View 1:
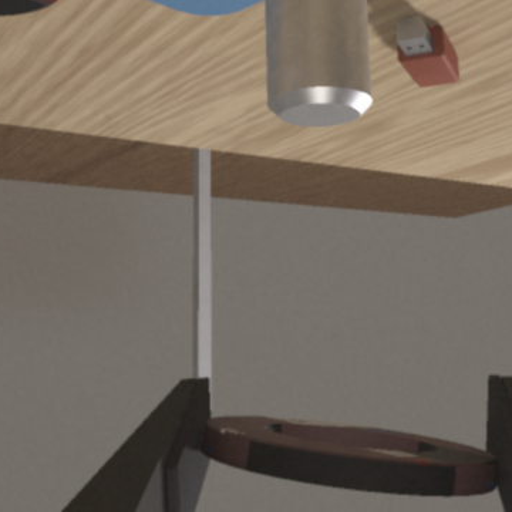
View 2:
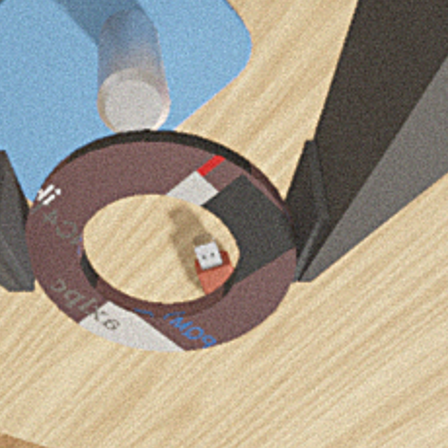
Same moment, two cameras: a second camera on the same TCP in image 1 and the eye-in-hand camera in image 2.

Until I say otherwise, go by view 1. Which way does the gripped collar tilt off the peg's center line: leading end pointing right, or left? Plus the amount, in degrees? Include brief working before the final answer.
Leading end at x=351, y=436
10 mm back along its center line: x=342, y=507
If it were straight, that would be at x=354, y=507
The difference has a component of 11.5 px left
At about 6.74 px/mm, that's 11.5 / 6.74 = 1.7 mm
Its back end leans asin(1.7 / 10) = 10° that way, so its leading end points right
=> right, 10 degrees
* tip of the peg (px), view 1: x=320, y=115
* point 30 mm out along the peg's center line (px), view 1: x=327, y=298
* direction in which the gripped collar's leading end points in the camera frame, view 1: [0.12, -0.96, 0.24]
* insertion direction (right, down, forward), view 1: [-0.05, -0.97, 0.24]
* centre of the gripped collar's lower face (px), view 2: x=160, y=246
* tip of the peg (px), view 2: x=133, y=107
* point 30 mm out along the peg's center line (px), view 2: x=138, y=176
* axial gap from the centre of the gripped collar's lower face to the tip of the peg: 50.7 mm
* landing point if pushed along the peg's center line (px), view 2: x=146, y=111
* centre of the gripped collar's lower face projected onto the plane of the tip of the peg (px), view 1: x=337, y=116
